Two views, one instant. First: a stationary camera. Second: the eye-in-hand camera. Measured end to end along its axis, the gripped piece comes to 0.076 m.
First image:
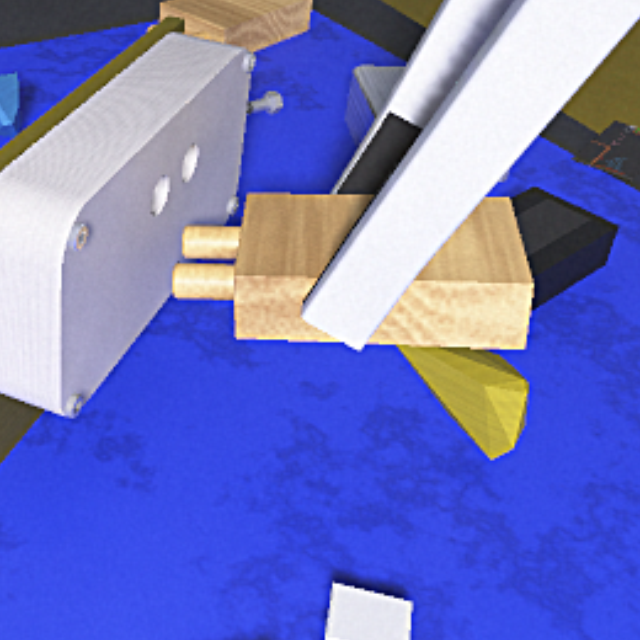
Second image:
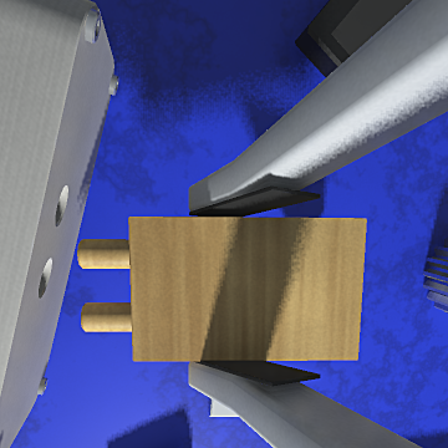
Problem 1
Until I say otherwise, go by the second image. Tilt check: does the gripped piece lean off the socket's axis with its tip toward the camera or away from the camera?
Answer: away
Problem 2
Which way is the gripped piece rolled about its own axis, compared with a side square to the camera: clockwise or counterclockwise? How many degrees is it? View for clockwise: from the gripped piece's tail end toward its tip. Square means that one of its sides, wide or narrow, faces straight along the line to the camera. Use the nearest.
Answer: 10° counterclockwise
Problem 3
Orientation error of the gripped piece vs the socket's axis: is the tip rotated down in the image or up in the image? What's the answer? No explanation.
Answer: down
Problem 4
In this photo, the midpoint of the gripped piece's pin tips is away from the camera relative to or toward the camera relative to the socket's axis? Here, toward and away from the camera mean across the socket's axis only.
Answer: away
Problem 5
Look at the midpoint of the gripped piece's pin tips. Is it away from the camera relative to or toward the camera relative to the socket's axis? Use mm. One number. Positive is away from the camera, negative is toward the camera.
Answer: 16.2
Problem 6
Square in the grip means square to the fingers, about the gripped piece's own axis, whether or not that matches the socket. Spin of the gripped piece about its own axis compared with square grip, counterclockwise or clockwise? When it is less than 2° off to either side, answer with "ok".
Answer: counterclockwise
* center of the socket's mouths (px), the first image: (175, 179)
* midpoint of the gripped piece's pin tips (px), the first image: (179, 260)
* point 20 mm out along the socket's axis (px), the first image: (254, 200)
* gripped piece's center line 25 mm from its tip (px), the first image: (286, 263)
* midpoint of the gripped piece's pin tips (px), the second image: (82, 286)
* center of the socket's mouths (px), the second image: (53, 242)
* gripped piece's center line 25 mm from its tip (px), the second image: (173, 286)
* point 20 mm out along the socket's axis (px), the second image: (137, 264)
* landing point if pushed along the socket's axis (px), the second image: (55, 279)
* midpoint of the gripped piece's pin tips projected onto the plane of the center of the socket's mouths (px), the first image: (151, 252)
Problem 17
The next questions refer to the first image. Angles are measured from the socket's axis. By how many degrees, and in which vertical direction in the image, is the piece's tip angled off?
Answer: 15° down
